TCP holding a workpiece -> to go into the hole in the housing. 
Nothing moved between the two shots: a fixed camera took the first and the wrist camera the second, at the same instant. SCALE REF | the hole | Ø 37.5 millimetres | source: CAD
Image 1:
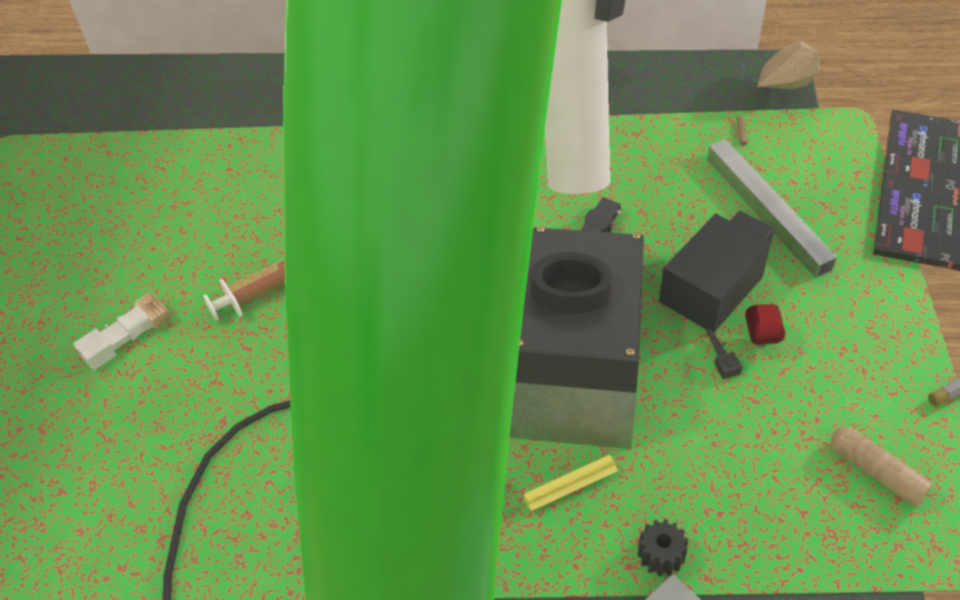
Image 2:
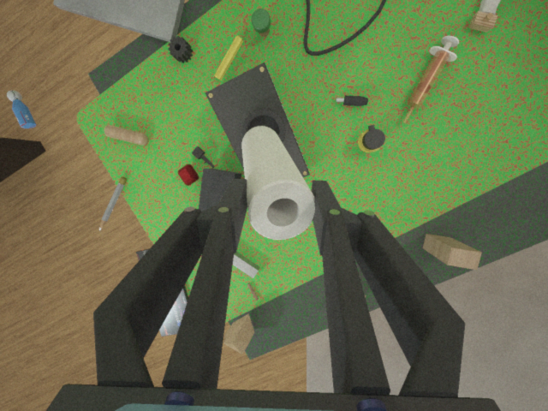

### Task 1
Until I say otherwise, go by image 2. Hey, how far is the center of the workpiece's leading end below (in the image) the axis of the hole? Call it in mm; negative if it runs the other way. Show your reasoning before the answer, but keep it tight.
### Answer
Tip at [261, 145], hole at [263, 132]
Gap along the axis ≈ 62.3 mm
Pushed straight in, it lands at [263, 135]
Its miss has a component of 3.3 px down in the image
Scale that way ≈ 0.87 px/mm
Offset = 3.3 / 0.87 = 3.8 mm
So: 3.8
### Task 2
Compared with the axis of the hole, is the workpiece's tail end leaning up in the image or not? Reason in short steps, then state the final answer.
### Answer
Tip at [261, 145]
50 mm back along its center line: [267, 163]
If it were straight, that would be at [258, 158]
The difference has a component of 5.7 px down in the image
At about 1.25 px/mm, that's 5.7 / 1.25 = 4.6 mm
Its tail end leans asin(4.6 / 50) = 5° that way, so its tip points up in the image
So: No
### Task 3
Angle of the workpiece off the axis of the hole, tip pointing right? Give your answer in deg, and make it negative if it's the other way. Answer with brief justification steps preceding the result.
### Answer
Tip at [261, 145]
50 mm back along its center line: [267, 163]
If it were straight, that would be at [258, 158]
The difference has a component of 8.9 px right
At about 1.27 px/mm, that's 8.9 / 1.27 = 7.0 mm
Its tail end leans asin(7.0 / 50) = 8° that way, so its tip points left
So: -8
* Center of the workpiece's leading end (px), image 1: [578, 182]
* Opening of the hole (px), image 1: [571, 273]
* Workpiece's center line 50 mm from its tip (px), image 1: [575, 101]
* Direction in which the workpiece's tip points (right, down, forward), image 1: [0.07, 0.90, 0.44]
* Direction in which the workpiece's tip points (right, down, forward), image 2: [-0.14, -0.48, 0.86]
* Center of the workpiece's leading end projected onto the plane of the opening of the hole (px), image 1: [574, 270]
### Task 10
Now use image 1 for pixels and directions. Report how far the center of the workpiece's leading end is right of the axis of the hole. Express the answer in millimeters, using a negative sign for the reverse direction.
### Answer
1.7
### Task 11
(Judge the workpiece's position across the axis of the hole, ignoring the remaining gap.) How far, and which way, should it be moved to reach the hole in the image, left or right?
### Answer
1.7 mm left
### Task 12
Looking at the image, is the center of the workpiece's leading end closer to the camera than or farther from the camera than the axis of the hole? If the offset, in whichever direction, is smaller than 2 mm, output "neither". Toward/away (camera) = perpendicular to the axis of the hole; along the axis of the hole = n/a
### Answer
Farther
